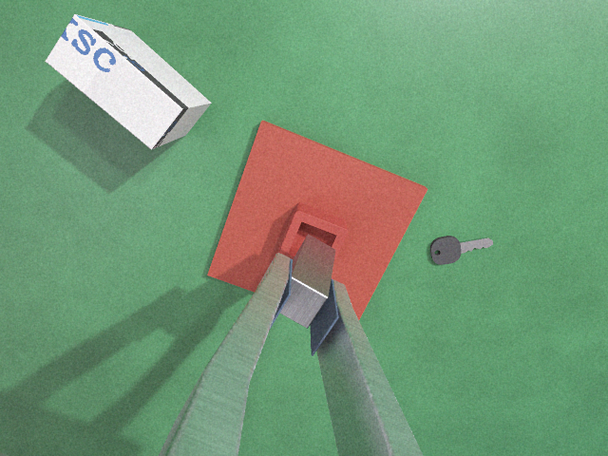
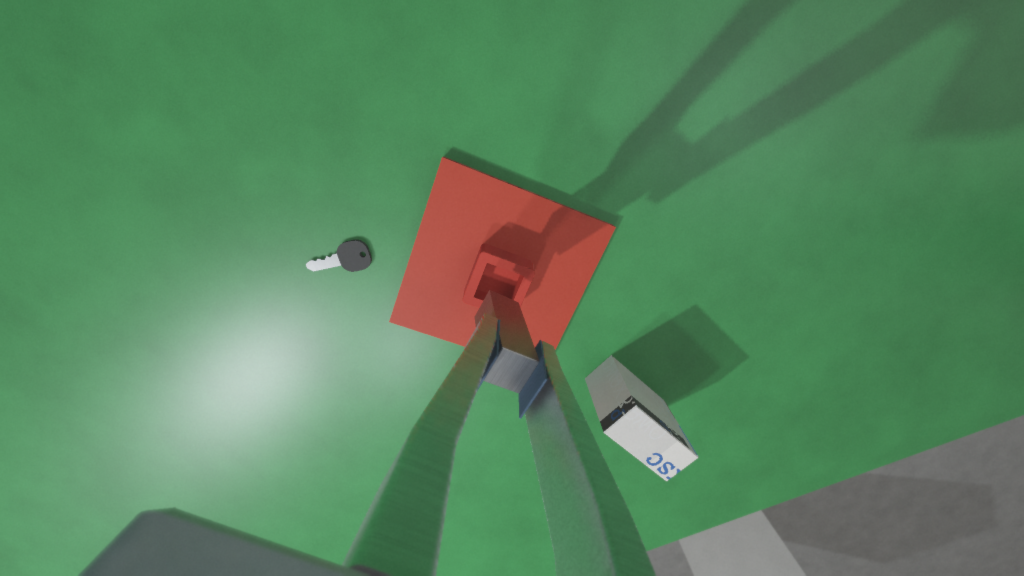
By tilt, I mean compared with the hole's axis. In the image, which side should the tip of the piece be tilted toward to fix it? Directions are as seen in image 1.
Left
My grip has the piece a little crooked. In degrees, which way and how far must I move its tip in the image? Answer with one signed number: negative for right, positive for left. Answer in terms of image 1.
6°
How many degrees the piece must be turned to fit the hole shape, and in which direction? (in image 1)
7° counterclockwise
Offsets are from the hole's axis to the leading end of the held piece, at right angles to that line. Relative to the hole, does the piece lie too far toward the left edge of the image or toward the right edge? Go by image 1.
It lies too far toward the right edge.
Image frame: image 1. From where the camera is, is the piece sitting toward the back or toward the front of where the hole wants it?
front
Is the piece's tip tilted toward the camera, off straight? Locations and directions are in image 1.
No.
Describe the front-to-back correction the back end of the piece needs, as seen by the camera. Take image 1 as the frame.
Leaning away from the camera
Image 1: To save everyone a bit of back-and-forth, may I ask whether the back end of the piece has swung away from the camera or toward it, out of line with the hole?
Toward
